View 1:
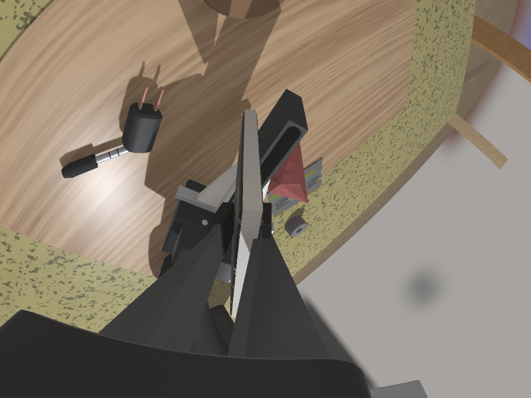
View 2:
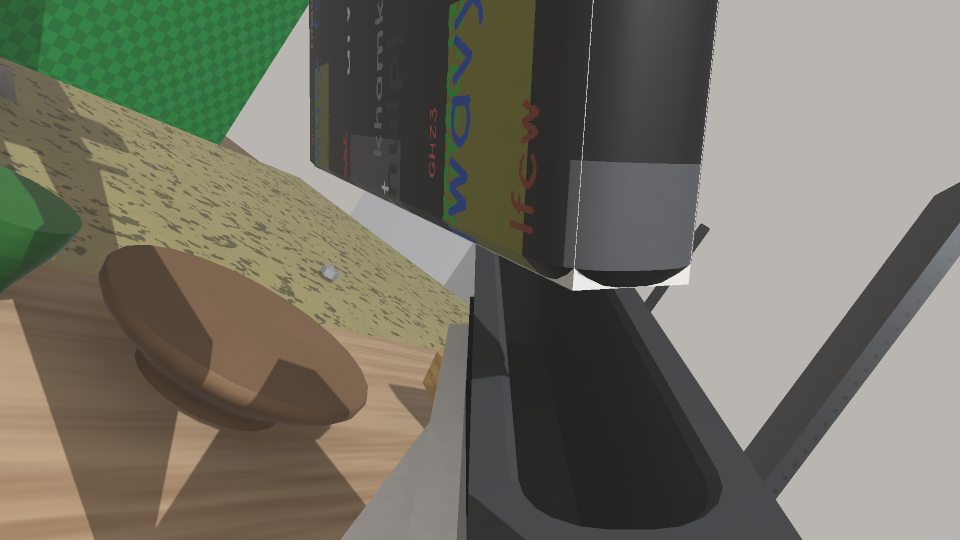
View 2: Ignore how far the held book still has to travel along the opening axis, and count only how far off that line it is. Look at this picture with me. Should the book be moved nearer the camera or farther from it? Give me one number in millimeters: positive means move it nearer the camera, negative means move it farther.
+1.2 mm

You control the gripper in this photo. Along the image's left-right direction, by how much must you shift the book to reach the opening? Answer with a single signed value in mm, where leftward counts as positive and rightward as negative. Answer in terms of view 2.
-14.7 mm

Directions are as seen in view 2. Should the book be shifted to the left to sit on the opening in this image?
No

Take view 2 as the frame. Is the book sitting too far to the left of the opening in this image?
Yes

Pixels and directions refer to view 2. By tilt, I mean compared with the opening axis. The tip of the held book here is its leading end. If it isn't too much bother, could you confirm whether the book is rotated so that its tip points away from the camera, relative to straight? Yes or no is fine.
No

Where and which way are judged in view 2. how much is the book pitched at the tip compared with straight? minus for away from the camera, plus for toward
+5.7°

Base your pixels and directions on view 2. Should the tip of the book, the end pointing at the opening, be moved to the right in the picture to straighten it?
Yes

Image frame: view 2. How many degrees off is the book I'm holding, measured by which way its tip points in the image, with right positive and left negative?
-2.5°

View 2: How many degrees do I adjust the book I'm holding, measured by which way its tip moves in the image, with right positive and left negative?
2.5°
